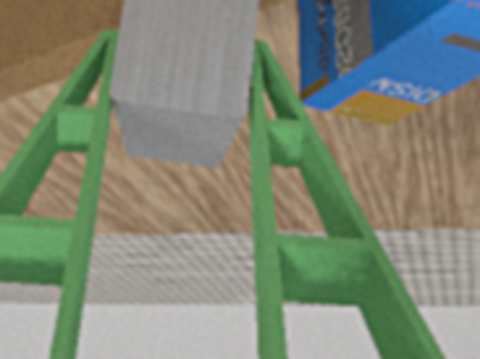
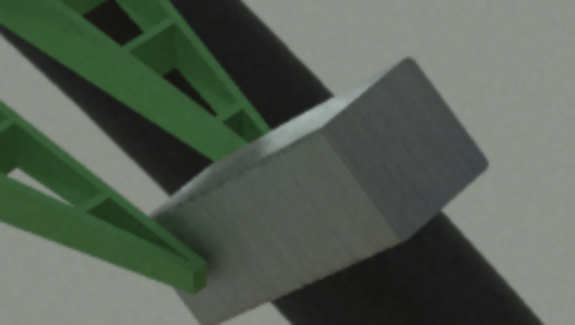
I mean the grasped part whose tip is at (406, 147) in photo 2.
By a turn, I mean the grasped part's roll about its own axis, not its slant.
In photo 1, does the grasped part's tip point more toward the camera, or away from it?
Away
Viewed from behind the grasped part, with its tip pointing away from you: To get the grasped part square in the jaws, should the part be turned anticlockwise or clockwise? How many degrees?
4 deg anticlockwise
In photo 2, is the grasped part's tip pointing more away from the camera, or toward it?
Toward
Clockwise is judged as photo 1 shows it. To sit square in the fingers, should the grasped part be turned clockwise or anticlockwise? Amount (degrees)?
4 deg anticlockwise
